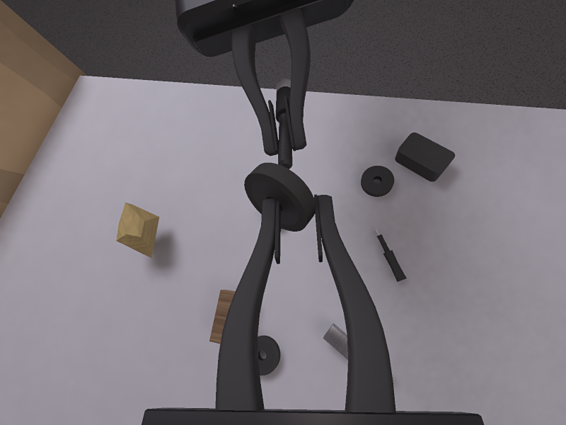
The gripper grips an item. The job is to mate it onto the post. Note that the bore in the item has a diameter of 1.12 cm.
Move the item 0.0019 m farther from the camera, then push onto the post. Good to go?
Not yet. Tilt the item's rear end 34° right, pivoting on its leading end. Then make that move, and slide it straight on.

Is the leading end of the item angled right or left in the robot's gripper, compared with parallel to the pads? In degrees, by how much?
Hard to tell from this view: somewhere between 14° right and 43° right. I'd look again from closer, or from another side.
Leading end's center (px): (284, 192)
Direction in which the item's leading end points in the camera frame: [0.57, -0.67, 0.48]
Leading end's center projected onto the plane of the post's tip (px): (284, 164)
